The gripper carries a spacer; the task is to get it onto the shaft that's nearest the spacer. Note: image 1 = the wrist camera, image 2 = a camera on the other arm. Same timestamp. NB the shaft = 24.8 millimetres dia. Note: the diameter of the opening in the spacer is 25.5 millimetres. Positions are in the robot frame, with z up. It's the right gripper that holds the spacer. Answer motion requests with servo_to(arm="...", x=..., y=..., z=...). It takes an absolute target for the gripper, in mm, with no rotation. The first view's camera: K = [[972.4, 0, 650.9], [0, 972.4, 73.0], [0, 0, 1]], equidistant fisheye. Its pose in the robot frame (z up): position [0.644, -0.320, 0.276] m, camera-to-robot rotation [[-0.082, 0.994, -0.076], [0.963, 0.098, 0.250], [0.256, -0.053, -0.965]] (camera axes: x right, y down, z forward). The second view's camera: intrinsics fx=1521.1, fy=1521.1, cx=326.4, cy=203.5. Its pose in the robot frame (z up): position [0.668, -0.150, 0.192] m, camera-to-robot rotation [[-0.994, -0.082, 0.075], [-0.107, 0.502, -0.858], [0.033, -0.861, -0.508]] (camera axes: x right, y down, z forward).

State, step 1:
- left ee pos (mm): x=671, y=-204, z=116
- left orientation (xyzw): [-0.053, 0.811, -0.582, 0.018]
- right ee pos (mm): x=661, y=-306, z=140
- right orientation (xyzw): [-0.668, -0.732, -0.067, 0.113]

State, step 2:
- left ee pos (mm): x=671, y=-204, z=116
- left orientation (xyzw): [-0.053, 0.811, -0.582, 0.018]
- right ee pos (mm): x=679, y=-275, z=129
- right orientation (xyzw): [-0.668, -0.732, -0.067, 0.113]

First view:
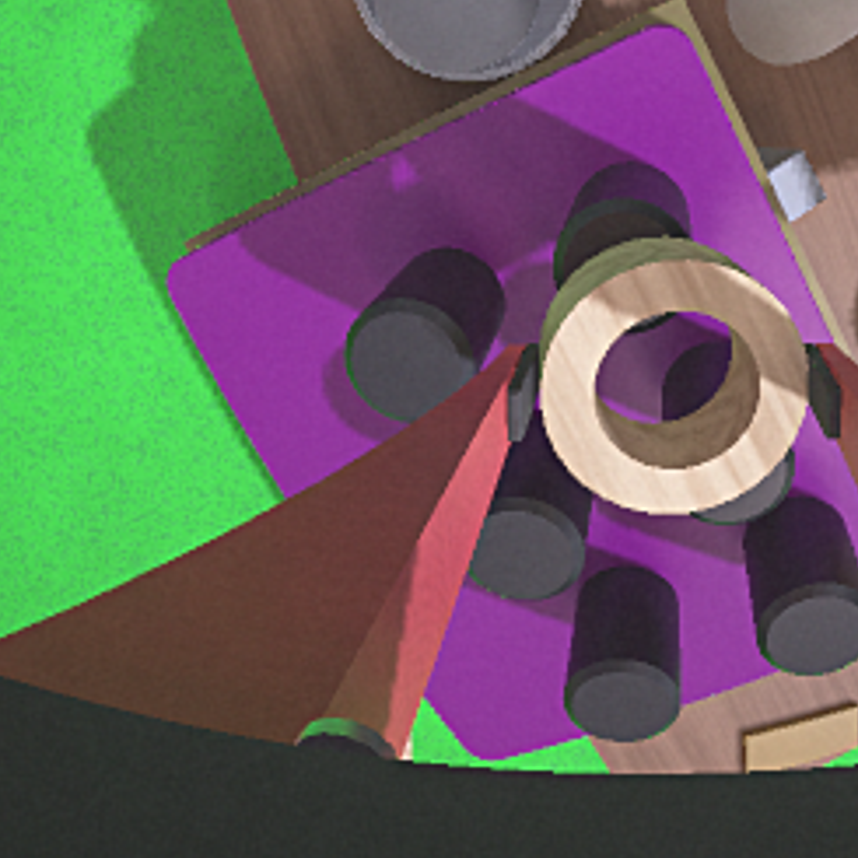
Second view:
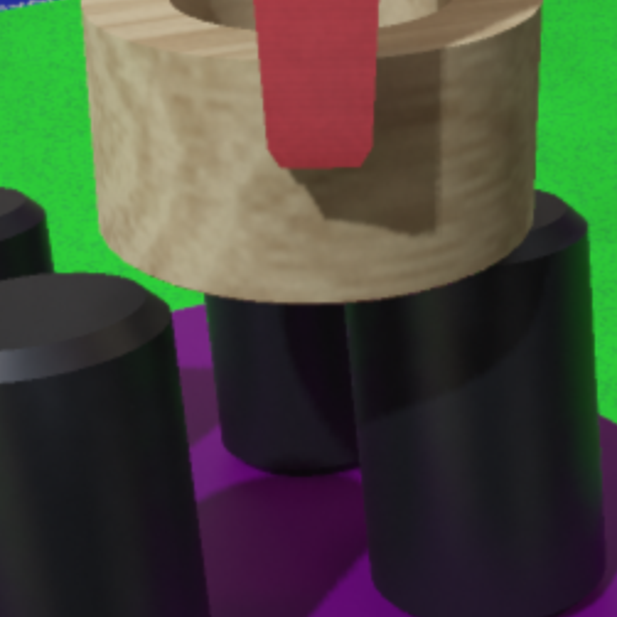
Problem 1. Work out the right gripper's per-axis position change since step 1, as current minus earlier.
x=18, y=31, z=-11
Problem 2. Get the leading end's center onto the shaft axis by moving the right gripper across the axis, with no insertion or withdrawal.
servo_to(arm="right", x=666, y=-282, z=129)
